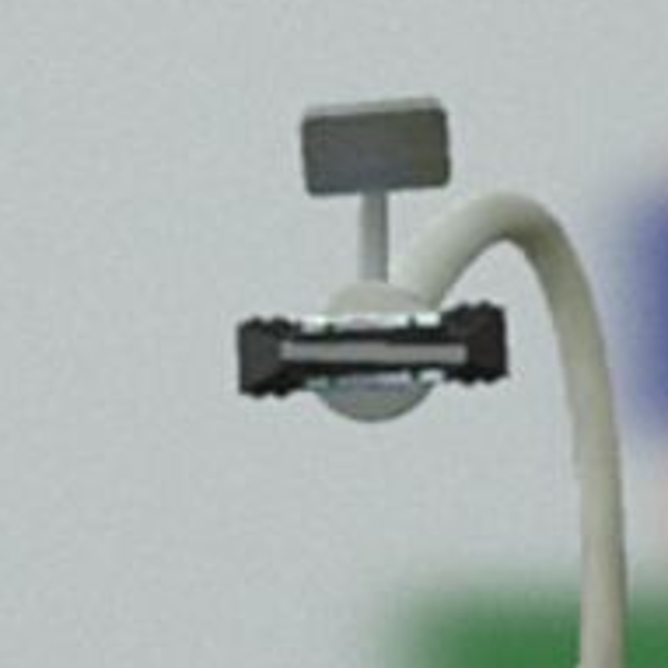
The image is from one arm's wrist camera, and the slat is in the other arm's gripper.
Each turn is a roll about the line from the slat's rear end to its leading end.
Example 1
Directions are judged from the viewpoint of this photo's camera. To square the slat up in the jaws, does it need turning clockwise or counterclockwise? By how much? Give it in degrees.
Counterclockwise, 5°
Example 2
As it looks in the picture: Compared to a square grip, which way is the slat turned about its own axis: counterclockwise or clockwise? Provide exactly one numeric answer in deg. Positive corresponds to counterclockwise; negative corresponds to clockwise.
-5
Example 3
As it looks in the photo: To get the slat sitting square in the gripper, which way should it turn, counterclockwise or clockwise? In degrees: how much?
Counterclockwise, 5°
